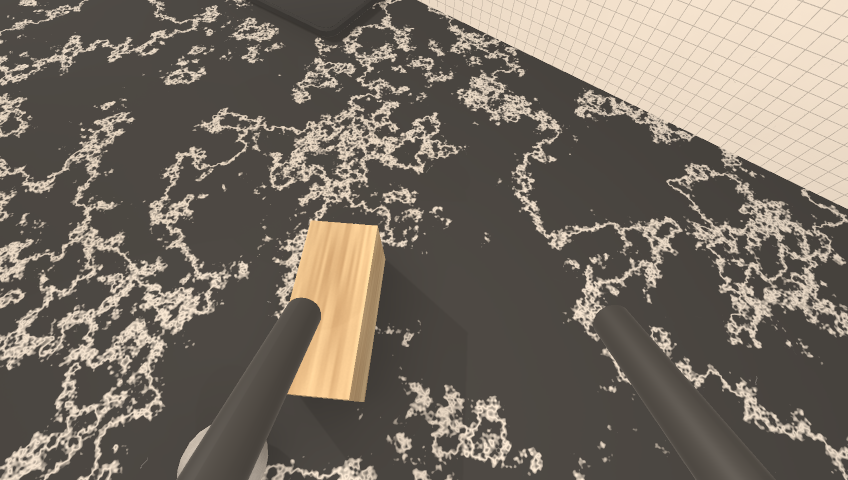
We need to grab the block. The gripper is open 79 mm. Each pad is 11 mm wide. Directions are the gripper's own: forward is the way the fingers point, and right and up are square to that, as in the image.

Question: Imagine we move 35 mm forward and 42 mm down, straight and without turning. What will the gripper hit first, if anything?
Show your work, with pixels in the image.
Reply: Path of the gripper's tip: (457, 315) to (445, 346)
Height above the table: 96 mm to 41 mm
After 50 mm, a finger hits the block at (340, 353).
Answer: The block

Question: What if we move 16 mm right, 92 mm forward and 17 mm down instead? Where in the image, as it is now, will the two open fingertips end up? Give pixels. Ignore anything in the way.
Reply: (399, 238) and (543, 241)

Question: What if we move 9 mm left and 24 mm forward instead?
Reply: (313, 271) and (537, 276)

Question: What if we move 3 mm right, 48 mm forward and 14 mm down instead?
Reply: (362, 272) and (545, 276)

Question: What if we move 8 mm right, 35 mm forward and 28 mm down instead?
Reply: (369, 318) and (560, 322)
